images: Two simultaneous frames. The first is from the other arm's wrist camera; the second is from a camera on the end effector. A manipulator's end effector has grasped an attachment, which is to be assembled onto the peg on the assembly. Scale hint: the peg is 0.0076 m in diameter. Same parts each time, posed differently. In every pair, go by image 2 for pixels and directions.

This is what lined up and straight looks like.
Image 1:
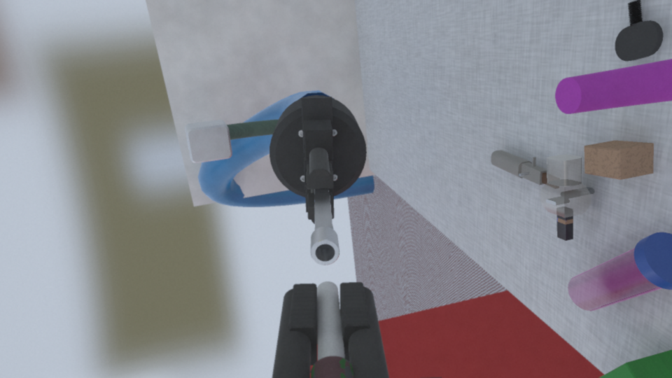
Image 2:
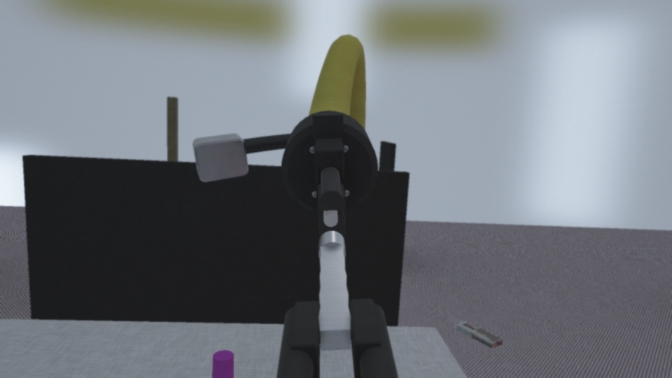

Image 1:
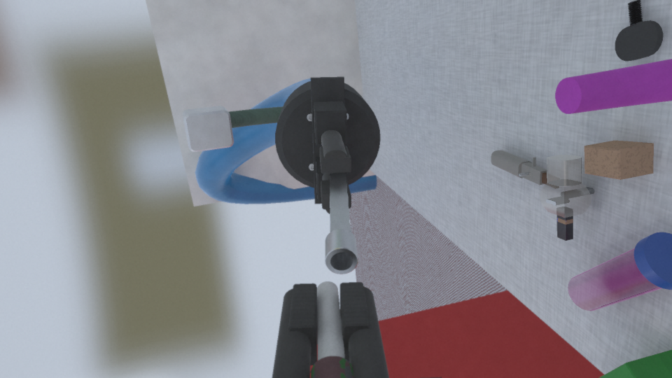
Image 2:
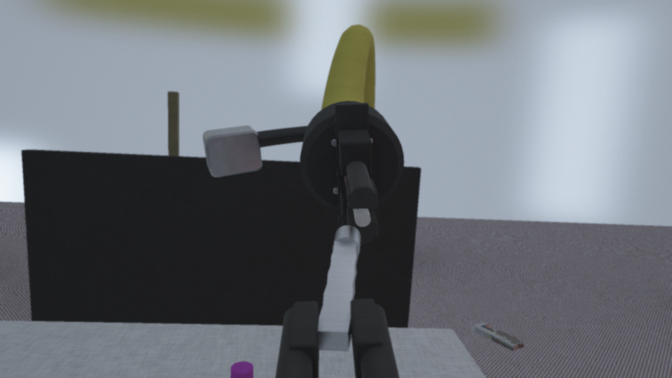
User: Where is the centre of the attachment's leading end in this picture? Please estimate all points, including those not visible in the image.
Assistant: [348, 236]
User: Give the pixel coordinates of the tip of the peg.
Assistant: [362, 219]
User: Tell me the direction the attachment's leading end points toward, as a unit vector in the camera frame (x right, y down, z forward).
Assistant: [0.09, -0.36, 0.93]

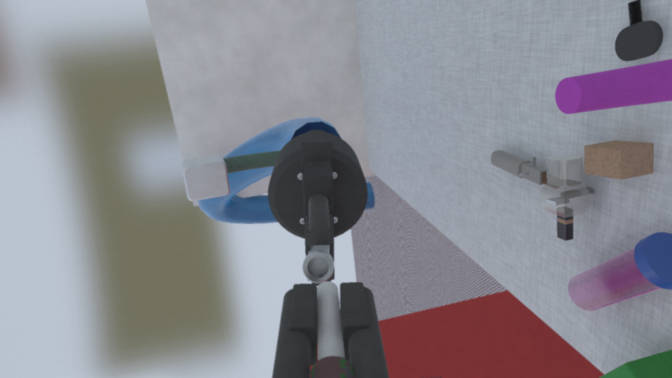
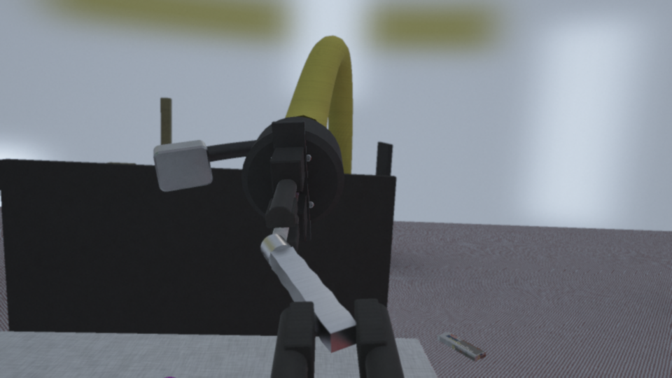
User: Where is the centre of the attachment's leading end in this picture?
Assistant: [273, 245]
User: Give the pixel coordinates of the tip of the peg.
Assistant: [279, 238]
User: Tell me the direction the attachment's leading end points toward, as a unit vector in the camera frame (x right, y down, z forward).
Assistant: [-0.44, -0.30, 0.85]

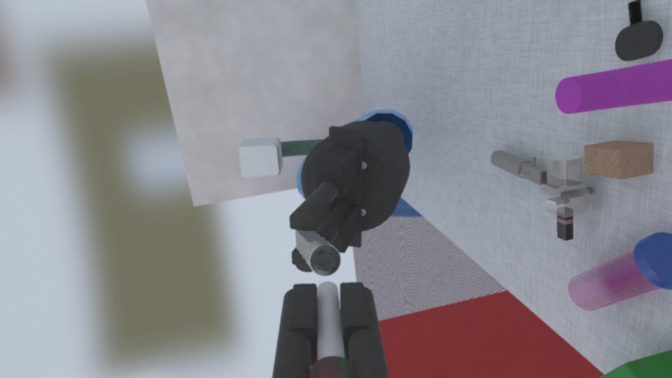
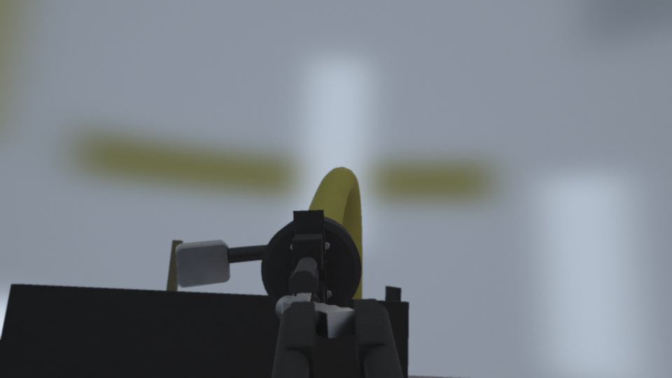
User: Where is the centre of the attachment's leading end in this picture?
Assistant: [288, 308]
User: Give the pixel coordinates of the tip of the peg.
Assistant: [301, 302]
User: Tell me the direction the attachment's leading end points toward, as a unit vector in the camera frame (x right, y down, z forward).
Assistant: [-0.34, 0.19, 0.92]
